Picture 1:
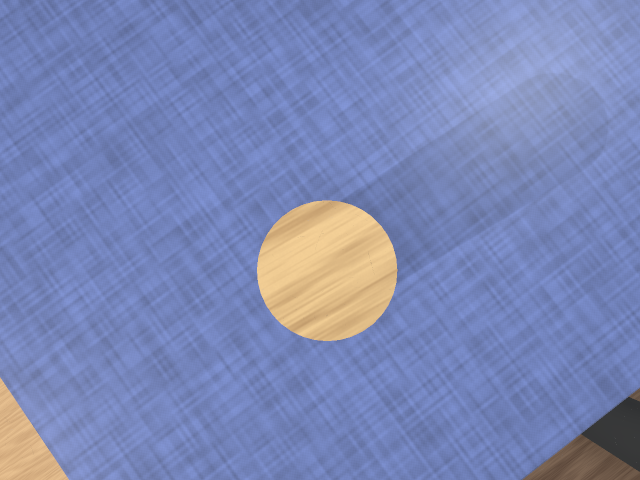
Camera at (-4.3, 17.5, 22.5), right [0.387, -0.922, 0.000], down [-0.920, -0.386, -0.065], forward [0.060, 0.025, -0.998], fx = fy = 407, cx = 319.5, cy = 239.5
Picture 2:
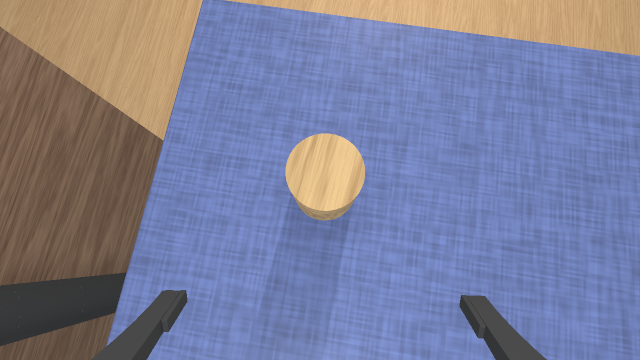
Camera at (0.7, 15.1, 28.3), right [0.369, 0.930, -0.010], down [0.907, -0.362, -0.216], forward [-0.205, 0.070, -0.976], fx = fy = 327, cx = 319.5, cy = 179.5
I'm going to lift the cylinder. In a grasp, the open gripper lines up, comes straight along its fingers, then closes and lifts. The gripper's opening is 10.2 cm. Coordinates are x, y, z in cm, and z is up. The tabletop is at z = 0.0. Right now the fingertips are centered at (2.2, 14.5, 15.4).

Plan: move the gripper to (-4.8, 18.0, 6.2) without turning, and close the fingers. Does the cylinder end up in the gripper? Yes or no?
Yes

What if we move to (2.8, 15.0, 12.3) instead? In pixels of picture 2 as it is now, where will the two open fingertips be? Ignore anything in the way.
(229, 294) and (449, 298)

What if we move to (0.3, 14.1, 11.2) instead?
(202, 251) and (401, 254)

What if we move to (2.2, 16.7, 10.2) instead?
(267, 266) and (458, 269)

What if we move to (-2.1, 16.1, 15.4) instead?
(194, 177) and (446, 180)
